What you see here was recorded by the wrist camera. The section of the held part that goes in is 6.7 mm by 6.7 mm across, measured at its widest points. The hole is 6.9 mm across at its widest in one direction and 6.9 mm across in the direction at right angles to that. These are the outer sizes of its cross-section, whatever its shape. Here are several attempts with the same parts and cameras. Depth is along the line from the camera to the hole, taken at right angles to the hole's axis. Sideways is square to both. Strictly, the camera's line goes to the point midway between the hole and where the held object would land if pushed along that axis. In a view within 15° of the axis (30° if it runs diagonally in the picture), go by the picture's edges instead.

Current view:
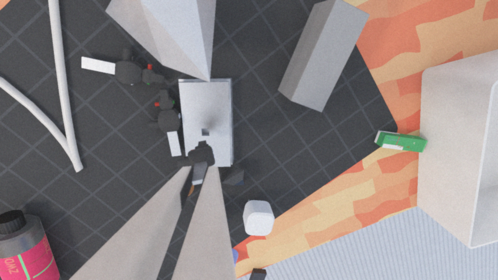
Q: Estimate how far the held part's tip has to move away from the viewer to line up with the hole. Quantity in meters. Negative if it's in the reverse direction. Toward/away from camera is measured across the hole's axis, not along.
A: -0.004
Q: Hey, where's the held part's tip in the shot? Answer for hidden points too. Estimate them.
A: (203, 143)
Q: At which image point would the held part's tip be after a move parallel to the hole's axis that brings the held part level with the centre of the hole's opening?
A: (205, 136)
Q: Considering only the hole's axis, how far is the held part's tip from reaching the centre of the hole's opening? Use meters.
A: Unclear at this size: probably 0.006 to 0.032 m. A closer look would settle it.

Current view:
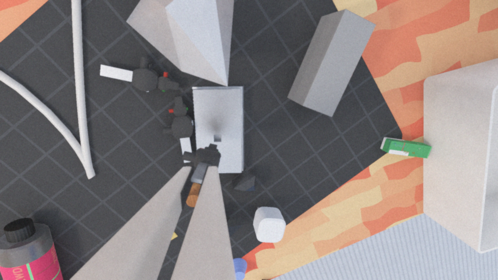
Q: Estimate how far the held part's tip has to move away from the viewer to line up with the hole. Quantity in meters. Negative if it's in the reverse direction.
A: -0.002
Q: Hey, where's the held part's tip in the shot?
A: (213, 146)
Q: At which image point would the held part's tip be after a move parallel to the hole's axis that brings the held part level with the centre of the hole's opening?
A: (215, 139)
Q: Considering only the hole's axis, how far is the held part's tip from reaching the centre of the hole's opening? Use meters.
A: Unclear at this size: probably 0.008 to 0.034 m. A closer look would settle it.

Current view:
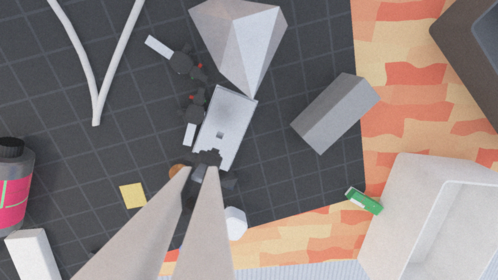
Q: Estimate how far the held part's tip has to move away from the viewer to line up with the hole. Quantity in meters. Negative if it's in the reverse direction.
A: 0.000
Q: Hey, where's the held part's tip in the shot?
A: (215, 151)
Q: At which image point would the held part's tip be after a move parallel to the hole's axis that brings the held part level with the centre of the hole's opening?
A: (219, 135)
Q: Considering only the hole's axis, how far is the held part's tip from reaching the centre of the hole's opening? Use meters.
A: Unclear at this size: probably 0.035 to 0.064 m. A closer look would settle it.

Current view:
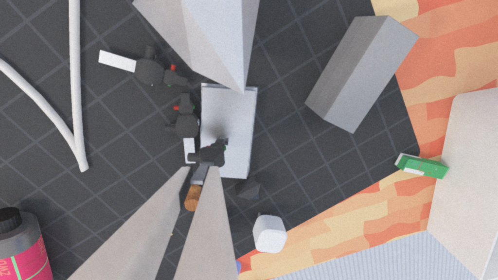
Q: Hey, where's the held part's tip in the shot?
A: (221, 141)
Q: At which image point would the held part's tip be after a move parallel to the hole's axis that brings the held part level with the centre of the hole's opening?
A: (221, 141)
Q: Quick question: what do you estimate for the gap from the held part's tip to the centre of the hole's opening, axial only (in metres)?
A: 0.001

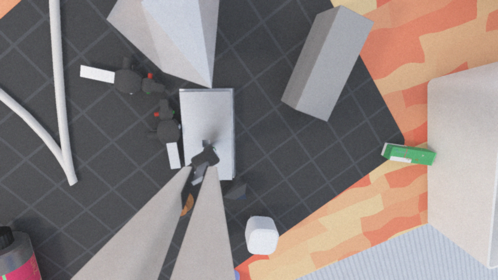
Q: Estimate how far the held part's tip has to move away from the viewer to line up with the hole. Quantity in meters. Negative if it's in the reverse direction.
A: 0.000
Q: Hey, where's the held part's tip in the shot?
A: (209, 147)
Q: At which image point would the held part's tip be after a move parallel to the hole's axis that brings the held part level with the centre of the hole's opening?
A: (210, 145)
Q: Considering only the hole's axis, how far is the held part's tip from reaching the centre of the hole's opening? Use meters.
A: Unclear at this size: probably 0.000 to 0.019 m. A closer look would settle it.

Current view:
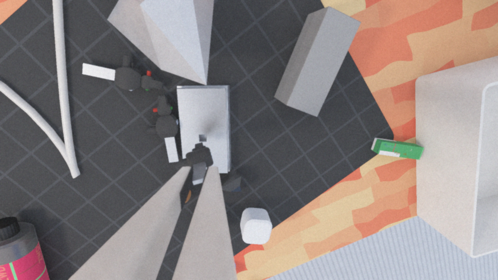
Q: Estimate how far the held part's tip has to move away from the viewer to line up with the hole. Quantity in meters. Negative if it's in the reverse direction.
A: -0.001
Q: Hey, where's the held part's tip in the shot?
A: (199, 145)
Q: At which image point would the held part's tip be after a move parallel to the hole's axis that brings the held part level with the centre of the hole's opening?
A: (202, 139)
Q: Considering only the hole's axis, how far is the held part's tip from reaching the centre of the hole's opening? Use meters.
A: Unclear at this size: probably 0.006 to 0.032 m. A closer look would settle it.

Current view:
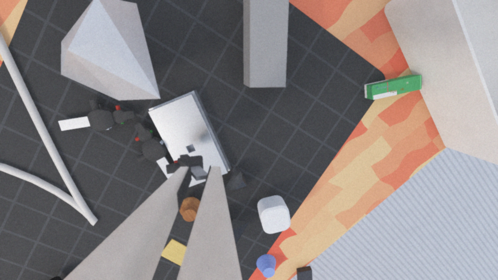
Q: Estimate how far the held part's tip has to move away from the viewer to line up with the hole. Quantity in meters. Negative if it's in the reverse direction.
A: -0.002
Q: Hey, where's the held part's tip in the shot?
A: (183, 157)
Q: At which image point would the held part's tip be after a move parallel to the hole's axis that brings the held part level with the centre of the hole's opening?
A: (188, 149)
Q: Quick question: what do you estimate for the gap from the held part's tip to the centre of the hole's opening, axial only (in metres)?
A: 0.021

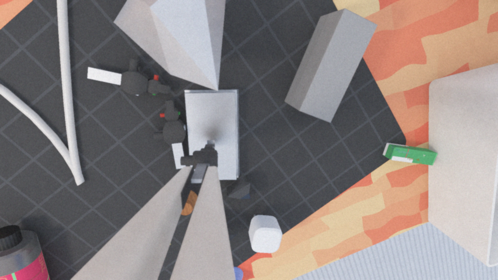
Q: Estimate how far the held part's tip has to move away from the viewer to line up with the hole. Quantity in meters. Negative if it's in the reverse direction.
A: 0.000
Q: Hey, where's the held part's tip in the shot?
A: (209, 147)
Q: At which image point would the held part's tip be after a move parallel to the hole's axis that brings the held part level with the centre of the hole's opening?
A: (210, 144)
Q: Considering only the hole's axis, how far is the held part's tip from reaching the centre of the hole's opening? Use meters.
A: Unclear at this size: probably 0.000 to 0.022 m. A closer look would settle it.
